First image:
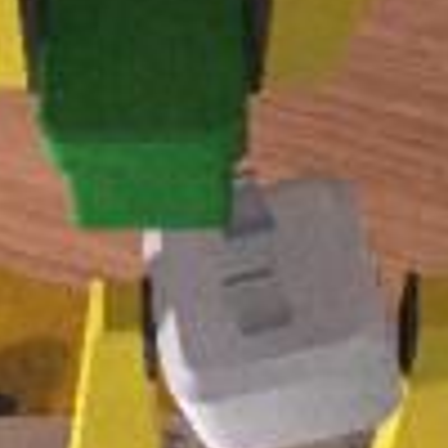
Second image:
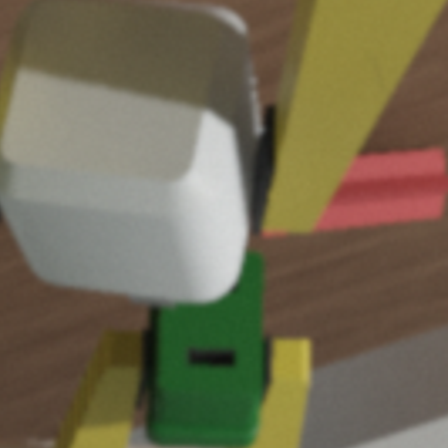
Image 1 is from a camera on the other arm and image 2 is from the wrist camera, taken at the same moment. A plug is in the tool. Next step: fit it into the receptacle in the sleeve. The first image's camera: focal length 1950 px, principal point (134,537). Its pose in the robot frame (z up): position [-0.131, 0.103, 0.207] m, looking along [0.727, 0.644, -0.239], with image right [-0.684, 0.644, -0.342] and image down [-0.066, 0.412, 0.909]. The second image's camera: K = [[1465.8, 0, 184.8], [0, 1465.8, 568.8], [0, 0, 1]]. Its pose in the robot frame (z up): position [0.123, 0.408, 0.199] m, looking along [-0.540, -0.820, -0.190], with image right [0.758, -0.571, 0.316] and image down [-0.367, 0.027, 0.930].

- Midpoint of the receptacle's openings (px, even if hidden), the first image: (153,121)
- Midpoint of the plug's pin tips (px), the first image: (237,228)
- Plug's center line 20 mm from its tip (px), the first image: (264,292)
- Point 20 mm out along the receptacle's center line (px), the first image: (160,201)
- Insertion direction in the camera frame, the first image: [-0.05, -0.25, -0.97]
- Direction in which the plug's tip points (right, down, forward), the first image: [-0.22, -0.25, -0.94]
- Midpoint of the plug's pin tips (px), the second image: (163,259)
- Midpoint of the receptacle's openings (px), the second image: (212,319)
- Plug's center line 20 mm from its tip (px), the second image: (142,190)
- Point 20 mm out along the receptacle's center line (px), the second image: (222,262)
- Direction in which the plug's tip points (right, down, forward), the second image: [0.12, 0.24, 0.96]
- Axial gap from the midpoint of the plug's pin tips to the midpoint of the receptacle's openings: 23.7 mm
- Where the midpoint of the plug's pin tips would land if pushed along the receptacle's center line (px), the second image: (157,327)
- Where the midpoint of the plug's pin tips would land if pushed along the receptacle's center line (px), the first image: (237,135)
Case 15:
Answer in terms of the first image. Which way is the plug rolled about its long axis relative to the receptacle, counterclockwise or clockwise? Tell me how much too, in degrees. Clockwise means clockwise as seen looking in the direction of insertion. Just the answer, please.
Clockwise, 10°
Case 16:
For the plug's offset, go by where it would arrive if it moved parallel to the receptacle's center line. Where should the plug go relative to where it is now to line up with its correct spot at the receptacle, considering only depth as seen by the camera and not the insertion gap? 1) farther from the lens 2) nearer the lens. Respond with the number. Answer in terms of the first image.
1
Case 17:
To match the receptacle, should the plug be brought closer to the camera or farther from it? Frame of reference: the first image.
Farther
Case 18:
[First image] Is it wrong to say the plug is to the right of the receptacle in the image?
No
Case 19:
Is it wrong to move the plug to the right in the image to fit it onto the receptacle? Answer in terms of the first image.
Yes
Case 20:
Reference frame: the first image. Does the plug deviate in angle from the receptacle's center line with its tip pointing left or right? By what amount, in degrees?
Left, 10°
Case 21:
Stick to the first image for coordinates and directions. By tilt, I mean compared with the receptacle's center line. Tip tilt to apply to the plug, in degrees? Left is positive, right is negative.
-10°
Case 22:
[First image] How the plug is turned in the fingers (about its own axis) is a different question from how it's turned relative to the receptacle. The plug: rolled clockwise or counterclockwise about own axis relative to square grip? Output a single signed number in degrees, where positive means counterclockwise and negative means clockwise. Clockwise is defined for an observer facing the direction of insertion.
-10
